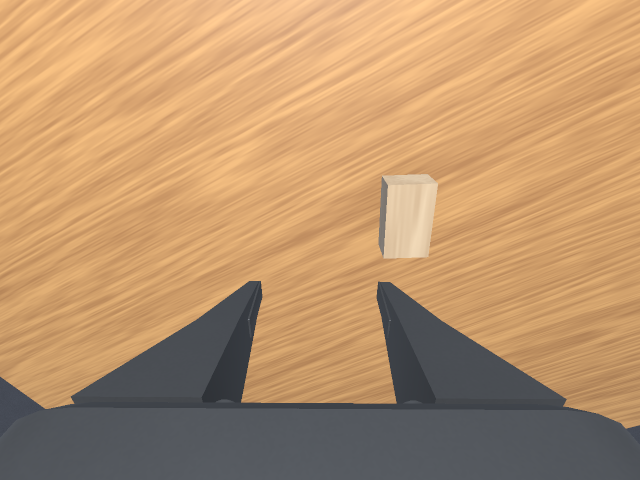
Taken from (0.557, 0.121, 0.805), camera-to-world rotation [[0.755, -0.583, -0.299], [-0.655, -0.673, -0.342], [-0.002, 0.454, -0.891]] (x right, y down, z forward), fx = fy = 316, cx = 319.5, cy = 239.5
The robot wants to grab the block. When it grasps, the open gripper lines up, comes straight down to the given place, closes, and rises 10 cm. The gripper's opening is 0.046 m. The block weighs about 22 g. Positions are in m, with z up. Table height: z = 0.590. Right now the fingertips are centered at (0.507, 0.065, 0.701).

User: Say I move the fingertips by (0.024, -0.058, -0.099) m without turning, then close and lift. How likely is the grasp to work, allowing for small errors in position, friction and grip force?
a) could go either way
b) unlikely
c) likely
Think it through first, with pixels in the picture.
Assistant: Open fingertips: (366, 239) and (430, 240)
Their height above the table: 0.012 m
Way in: clear.
The fingers overlap it by 0.010 m from their tips.
Width at the pads: 0.030 m
Once gripped, the pads press on it head-on.
Weight: about 22 g
Center of mass: (405, 216), 0.018 m horizontally from the middle of where it's gripped
The pads can hold that.
Answer: c

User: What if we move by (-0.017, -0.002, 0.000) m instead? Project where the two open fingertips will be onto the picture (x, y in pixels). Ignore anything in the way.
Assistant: (237, 313) and (347, 314)

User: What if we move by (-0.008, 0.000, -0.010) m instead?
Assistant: (253, 284) and (359, 285)

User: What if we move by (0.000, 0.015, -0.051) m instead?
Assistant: (257, 214) and (345, 214)

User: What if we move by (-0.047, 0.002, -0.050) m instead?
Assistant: (217, 278) and (296, 279)
